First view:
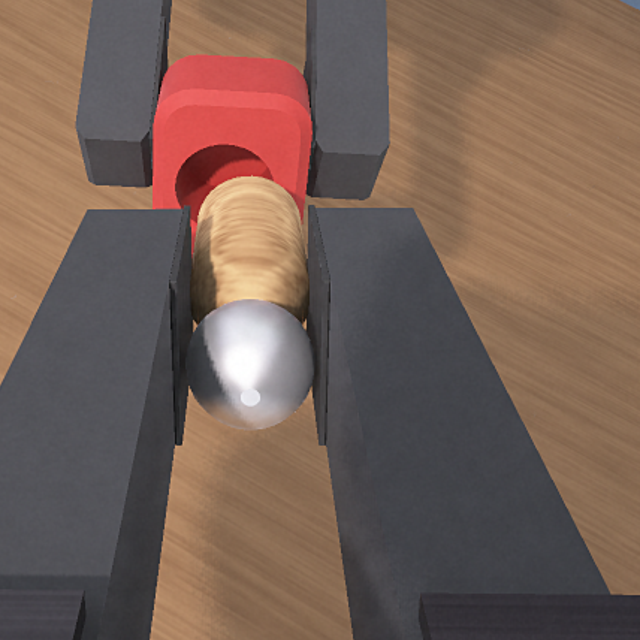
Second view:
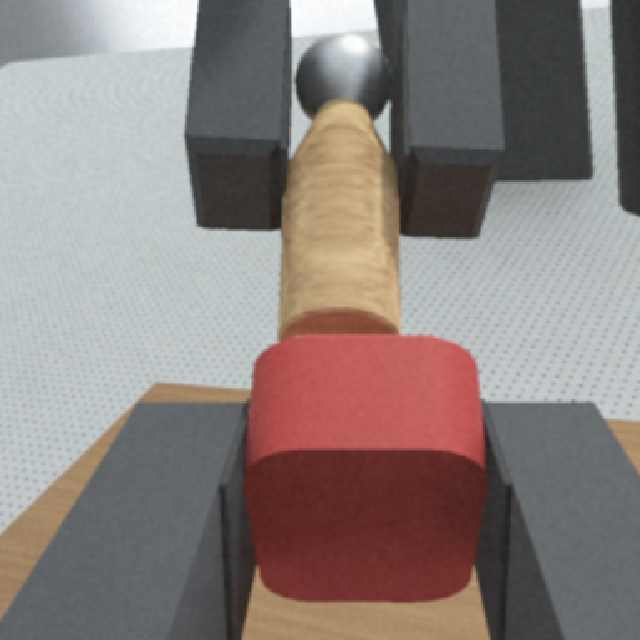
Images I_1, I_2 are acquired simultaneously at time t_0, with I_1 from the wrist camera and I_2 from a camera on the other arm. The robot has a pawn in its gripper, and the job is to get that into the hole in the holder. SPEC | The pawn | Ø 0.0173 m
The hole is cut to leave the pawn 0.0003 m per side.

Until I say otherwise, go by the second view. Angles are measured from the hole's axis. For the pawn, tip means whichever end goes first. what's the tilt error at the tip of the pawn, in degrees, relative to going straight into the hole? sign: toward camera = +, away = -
-11°
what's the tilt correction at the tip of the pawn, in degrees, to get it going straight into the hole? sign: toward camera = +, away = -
+11°
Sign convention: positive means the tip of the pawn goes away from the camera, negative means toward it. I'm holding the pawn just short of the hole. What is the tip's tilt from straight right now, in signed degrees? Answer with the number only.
11
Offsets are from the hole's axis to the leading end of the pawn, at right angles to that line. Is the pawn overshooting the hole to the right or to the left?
left
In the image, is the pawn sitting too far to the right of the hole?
No
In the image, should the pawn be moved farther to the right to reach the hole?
Yes
